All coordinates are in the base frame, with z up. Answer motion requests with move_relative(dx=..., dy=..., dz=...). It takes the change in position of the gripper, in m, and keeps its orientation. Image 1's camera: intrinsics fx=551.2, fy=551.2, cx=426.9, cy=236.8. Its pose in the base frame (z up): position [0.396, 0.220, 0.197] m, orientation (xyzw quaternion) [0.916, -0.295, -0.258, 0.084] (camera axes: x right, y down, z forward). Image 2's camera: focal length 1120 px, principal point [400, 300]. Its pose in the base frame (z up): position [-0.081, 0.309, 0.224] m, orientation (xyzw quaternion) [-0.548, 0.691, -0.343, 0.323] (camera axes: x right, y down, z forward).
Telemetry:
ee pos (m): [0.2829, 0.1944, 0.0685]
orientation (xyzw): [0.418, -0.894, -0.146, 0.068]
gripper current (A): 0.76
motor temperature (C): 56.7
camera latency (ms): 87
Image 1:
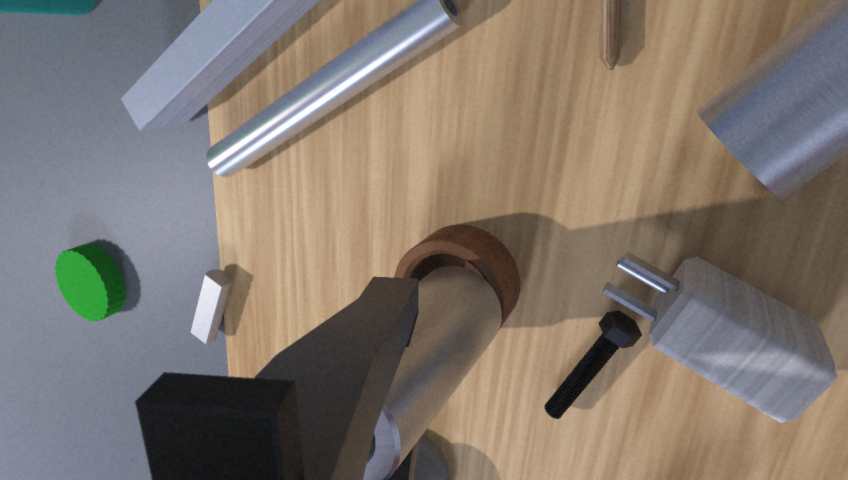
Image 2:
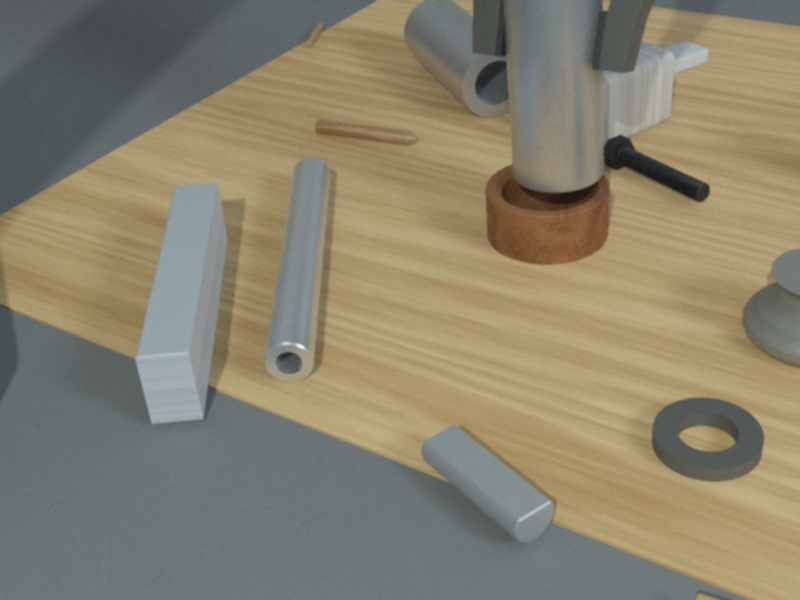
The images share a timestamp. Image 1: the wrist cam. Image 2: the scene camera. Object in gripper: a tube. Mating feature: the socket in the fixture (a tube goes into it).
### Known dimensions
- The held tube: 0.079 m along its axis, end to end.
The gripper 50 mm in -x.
move_relative(dx=-0.0500, dy=0.0000, dz=0.0000)
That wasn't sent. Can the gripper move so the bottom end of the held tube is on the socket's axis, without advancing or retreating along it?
move_relative(dx=-0.0036, dy=0.0054, dz=0.0000)
